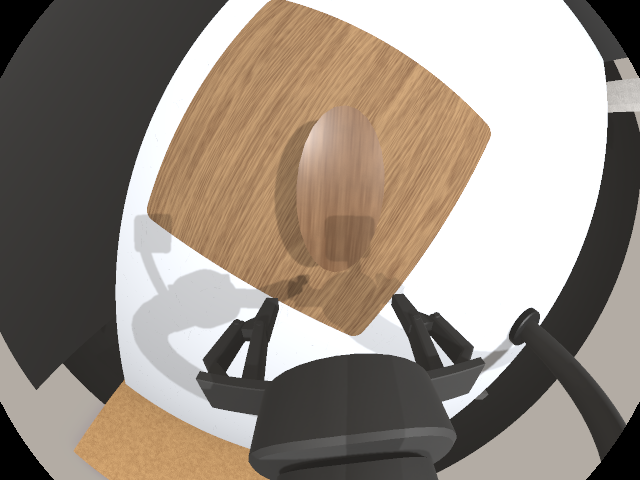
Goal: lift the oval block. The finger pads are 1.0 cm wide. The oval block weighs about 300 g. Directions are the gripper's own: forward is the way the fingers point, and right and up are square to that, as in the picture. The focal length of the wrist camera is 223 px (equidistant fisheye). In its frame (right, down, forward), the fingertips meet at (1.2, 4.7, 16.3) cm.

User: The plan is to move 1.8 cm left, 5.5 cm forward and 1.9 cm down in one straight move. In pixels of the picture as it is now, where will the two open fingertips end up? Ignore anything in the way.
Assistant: (272, 291) and (357, 289)

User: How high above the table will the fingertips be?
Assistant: 6.2 cm

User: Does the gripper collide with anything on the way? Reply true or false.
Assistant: false
